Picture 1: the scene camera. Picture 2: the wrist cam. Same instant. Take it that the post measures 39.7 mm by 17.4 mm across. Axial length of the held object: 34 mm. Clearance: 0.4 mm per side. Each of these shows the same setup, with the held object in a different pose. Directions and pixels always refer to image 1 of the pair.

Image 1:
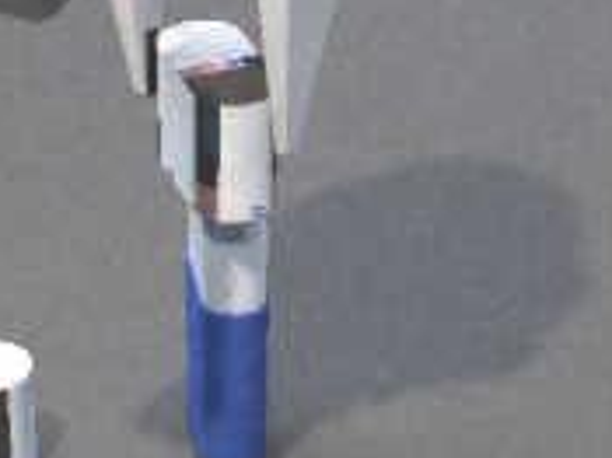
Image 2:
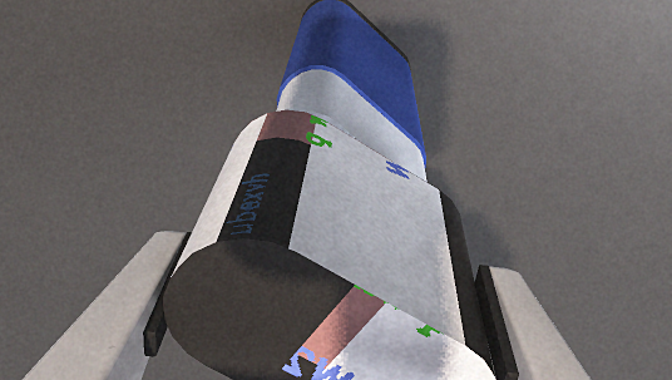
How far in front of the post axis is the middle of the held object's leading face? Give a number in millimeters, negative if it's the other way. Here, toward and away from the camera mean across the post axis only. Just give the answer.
4.7
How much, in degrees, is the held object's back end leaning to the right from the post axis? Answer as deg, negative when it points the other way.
0.3
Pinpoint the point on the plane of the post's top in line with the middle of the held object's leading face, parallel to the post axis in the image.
[216, 217]

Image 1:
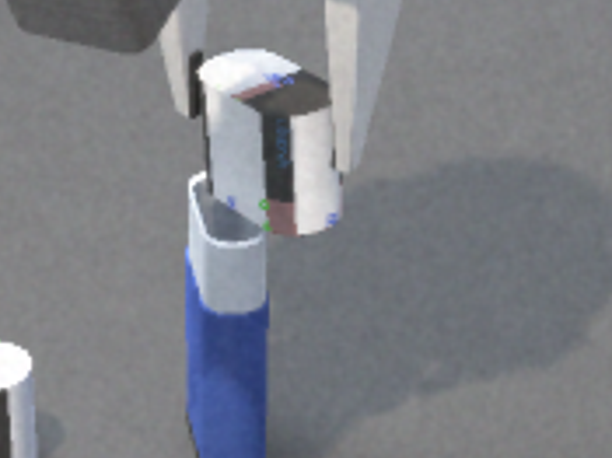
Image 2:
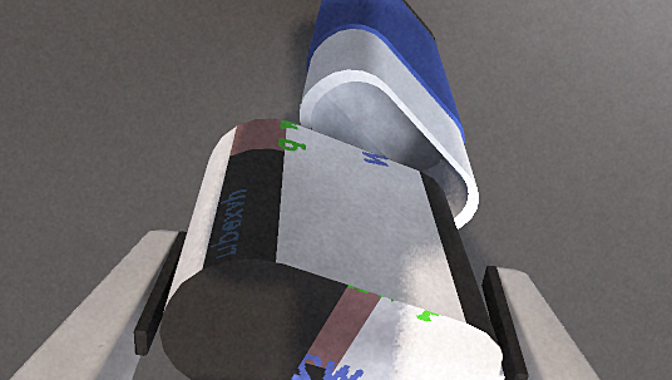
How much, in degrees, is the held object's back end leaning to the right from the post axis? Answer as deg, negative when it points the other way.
-4.2
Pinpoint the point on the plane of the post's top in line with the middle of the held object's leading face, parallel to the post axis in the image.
[274, 207]

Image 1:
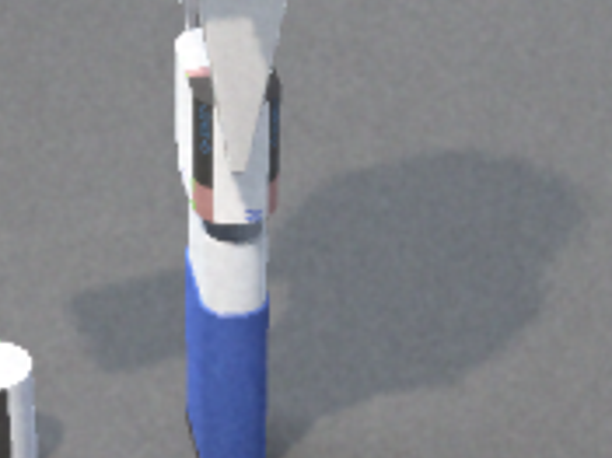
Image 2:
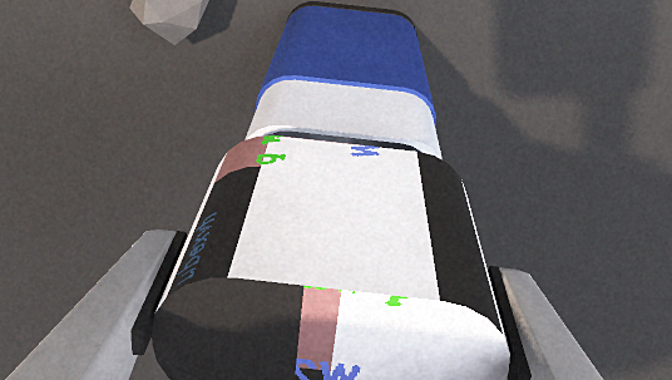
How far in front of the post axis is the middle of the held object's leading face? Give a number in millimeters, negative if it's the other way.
0.0
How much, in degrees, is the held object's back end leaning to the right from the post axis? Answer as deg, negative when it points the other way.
0.0
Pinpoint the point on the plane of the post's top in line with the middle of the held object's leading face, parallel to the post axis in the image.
[226, 208]
